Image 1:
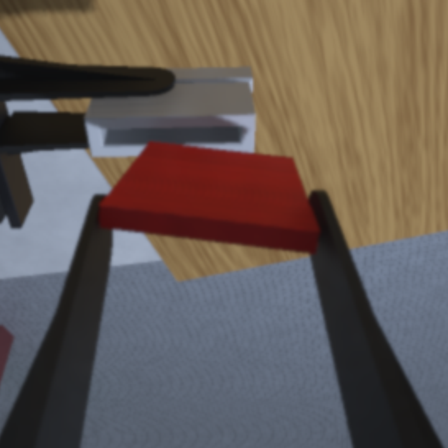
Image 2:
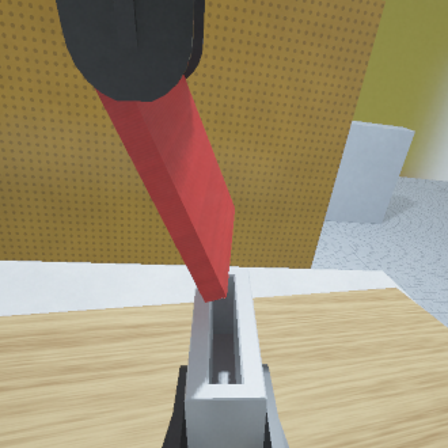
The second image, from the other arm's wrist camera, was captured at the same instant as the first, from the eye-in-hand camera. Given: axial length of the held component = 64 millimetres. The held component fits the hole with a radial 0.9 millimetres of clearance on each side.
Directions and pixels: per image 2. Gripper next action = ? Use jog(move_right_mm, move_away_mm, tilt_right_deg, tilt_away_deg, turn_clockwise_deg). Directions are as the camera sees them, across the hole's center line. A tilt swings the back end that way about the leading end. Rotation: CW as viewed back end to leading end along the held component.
jog(0.3, -18.4, 21, 5, -6)

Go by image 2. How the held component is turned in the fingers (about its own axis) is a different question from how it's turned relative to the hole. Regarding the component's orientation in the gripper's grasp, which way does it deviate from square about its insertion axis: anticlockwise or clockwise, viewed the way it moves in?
Clockwise

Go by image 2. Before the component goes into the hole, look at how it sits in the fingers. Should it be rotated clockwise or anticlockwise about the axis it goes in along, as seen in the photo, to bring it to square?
It should be rotated anticlockwise.

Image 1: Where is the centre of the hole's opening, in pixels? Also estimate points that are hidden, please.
[171, 136]

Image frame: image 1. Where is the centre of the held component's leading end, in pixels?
[219, 156]

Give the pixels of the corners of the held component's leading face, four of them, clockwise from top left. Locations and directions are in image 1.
[149, 140], [292, 157], [290, 173], [148, 156]

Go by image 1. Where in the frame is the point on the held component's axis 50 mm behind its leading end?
[210, 208]

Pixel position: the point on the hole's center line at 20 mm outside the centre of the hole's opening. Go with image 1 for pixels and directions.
[168, 168]

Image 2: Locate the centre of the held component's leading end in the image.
[222, 248]

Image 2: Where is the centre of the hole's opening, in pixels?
[223, 318]

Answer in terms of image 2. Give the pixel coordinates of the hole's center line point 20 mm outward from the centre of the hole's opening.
[223, 255]

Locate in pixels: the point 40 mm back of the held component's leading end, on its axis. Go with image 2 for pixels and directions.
[166, 118]

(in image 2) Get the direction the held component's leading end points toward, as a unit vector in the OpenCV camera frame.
[0.35, 0.73, 0.59]

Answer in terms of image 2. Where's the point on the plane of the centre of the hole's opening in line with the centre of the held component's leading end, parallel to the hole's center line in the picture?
[222, 287]

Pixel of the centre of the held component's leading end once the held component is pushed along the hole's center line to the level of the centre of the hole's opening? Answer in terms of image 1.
[218, 135]
